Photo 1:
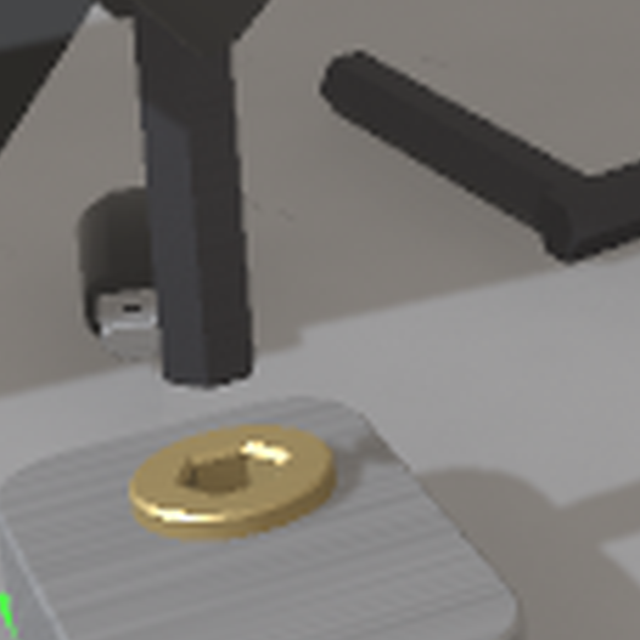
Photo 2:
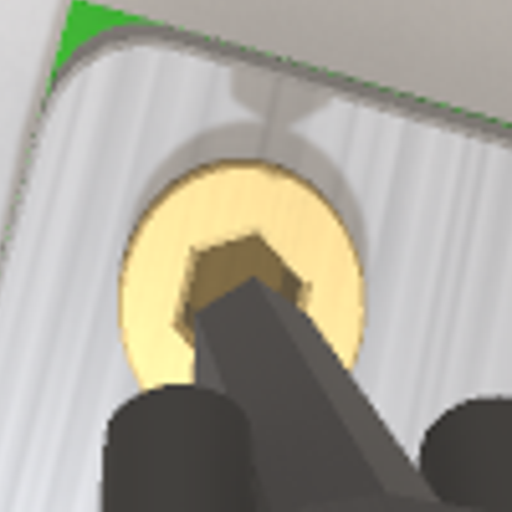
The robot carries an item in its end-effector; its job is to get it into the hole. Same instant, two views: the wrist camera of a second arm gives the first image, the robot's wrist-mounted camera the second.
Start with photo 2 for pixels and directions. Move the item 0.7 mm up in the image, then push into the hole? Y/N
No. Swing the item's rear end 3° down in the image, pivoting on its tip. Turn it 13° clockwise, as seen from its rear end. Then make that move, and push it straight in.
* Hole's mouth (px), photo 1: (231, 468)
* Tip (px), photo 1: (209, 372)
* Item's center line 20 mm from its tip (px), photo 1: (194, 176)
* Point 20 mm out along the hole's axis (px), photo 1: (204, 280)
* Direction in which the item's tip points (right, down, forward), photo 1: [-0.02, 0.94, 0.34]
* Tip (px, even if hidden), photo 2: (250, 351)
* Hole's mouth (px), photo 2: (242, 303)
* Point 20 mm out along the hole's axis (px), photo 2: (266, 378)
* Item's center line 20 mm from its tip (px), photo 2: (285, 421)
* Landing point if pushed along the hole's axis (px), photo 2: (239, 313)
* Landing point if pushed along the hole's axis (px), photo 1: (224, 470)
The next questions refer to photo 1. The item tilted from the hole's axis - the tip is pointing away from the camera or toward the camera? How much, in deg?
0°
